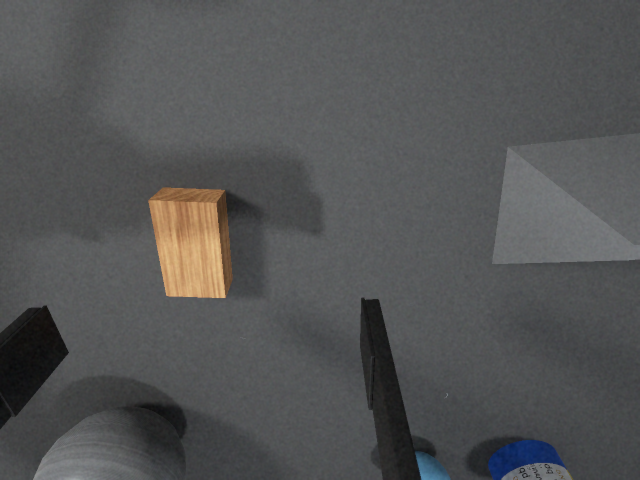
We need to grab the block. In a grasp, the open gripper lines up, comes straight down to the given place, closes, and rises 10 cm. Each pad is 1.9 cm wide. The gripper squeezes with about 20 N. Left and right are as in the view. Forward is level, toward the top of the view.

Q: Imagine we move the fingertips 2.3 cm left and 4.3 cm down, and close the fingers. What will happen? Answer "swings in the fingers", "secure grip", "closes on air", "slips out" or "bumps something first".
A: closes on air

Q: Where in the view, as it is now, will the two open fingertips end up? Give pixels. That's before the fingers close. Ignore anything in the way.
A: (69, 259) and (294, 253)

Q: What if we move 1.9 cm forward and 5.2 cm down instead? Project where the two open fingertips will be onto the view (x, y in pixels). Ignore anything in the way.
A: (123, 209) and (350, 203)

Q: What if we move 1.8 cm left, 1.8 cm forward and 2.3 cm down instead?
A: (31, 244) and (303, 237)

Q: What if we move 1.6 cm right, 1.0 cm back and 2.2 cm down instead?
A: (145, 311) and (395, 305)
